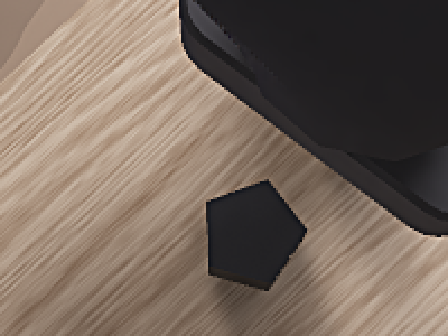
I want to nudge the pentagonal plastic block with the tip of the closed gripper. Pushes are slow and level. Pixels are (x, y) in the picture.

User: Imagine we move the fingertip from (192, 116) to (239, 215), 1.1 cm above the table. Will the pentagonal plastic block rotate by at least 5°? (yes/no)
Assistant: no
